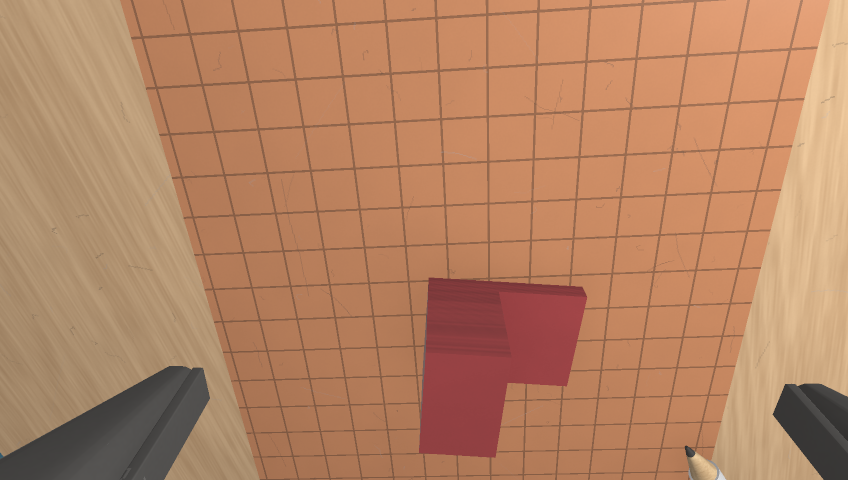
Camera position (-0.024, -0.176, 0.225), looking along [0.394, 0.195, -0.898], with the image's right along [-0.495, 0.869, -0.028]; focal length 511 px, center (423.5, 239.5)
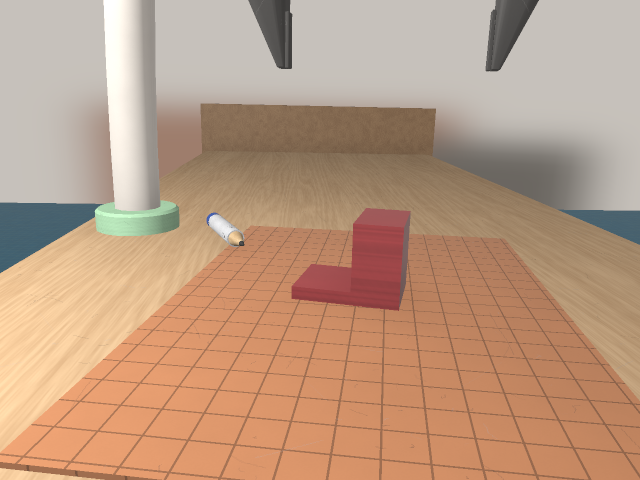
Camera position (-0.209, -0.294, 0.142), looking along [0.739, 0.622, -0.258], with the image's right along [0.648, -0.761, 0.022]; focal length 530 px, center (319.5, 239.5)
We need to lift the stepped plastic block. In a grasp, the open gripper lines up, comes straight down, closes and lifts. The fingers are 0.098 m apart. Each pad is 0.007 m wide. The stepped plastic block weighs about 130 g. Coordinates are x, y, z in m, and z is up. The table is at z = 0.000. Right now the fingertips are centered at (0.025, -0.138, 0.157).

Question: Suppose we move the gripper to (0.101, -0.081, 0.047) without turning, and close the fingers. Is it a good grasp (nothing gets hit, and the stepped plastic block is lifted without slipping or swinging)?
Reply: Yes
